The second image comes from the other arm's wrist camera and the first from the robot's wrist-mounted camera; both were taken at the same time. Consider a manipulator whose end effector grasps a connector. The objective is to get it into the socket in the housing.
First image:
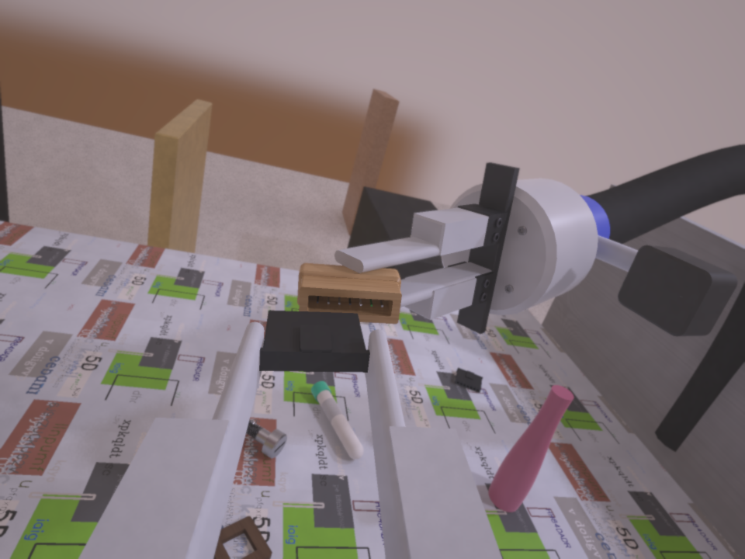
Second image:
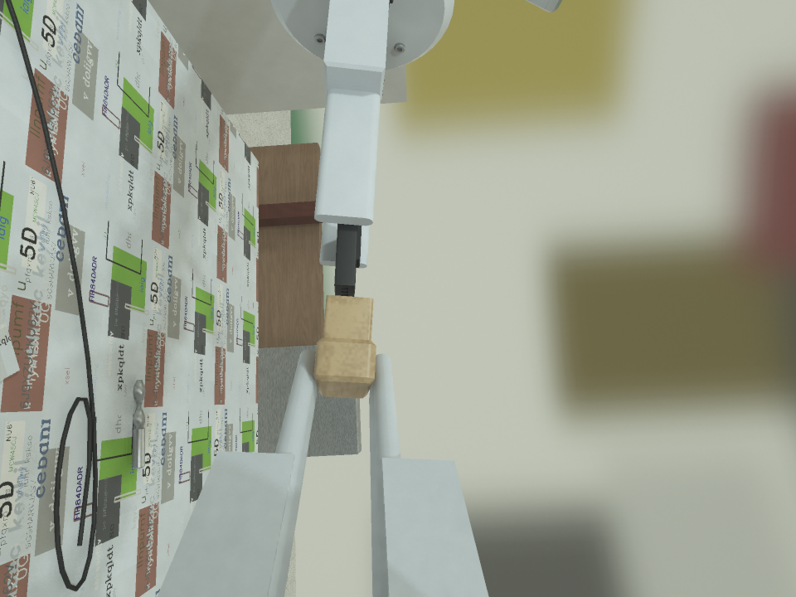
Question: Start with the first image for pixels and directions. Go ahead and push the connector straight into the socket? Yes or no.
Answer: No. Tilt the connector's tail end 4° left, pivoting on its leading end. Shift the connector 13.8 mm right and 1.0 mm towards the camera. Then slide it straight in.
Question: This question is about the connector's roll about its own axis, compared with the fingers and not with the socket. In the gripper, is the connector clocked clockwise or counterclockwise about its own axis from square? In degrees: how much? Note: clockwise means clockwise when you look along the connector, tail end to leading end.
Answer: 0°
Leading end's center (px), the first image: x=313, y=319
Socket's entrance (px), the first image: x=350, y=306
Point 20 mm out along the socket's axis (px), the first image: x=352, y=330
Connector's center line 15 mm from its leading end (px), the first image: x=314, y=340
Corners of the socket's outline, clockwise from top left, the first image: x=308, y=295, x=393, y=300, x=391, y=316, x=307, y=311
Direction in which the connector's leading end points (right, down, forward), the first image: [-0.14, -0.40, 0.91]
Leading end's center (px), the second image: x=344, y=298
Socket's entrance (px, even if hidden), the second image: x=348, y=314
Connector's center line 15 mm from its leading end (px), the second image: x=346, y=257
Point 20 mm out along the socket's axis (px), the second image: x=352, y=256
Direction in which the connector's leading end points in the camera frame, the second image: [-0.02, 0.97, -0.24]
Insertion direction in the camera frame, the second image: [-0.04, 0.95, -0.30]
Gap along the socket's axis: 9.7 mm
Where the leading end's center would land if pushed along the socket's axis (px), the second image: x=342, y=324
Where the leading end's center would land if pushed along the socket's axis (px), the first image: x=314, y=308
